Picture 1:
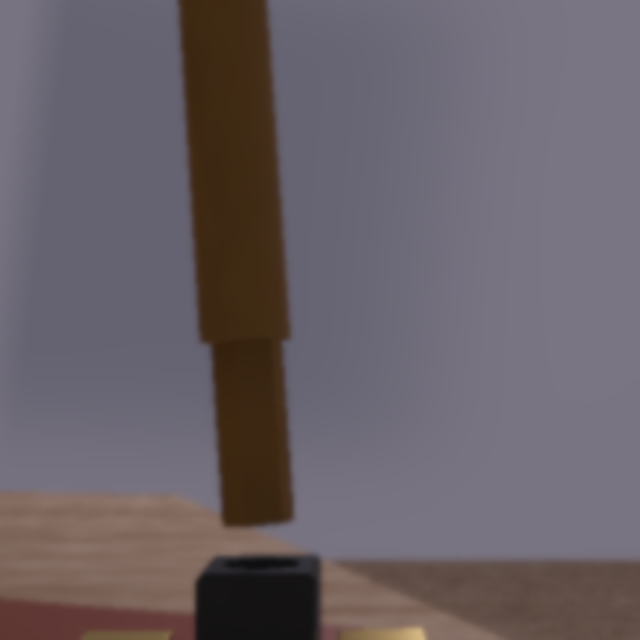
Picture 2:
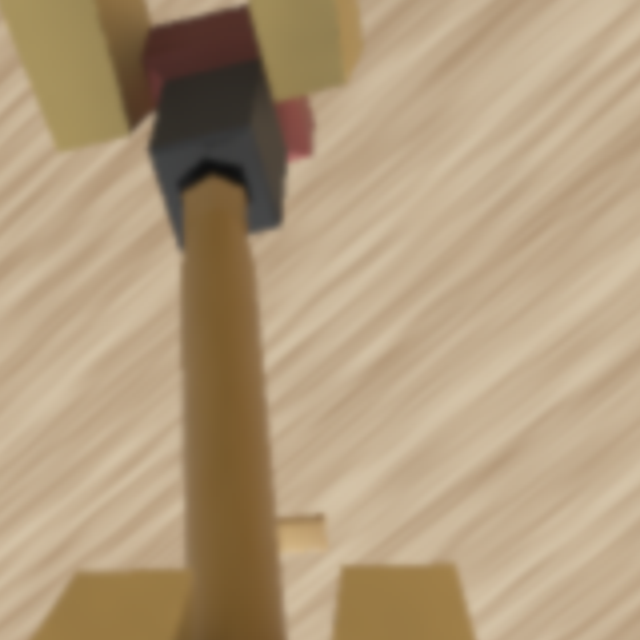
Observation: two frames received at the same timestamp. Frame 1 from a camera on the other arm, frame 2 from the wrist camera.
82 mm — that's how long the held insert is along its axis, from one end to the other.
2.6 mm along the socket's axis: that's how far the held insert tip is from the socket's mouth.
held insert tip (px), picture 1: (258, 524)
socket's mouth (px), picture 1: (261, 563)
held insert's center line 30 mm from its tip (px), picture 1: (229, 85)
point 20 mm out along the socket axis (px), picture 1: (263, 265)
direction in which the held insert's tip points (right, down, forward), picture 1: [0.08, 0.99, -0.12]
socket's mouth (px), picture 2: (214, 191)
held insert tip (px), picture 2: (214, 205)
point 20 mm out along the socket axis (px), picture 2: (193, 326)
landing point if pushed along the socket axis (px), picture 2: (216, 190)
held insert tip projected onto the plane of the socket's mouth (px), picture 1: (258, 563)
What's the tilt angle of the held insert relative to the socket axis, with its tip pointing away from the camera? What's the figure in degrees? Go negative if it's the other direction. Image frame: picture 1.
-3
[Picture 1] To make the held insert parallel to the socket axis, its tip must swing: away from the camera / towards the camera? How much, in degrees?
away, 3°
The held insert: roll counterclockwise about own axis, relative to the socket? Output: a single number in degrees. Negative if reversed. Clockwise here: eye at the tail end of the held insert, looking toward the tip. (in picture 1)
-13
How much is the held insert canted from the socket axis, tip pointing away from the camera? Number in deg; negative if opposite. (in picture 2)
-1
